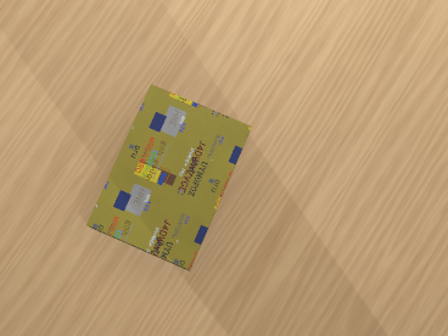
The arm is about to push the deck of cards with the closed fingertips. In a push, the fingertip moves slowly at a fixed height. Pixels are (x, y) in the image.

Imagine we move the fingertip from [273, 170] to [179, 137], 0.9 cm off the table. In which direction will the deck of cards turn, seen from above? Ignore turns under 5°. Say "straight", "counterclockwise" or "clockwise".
counterclockwise
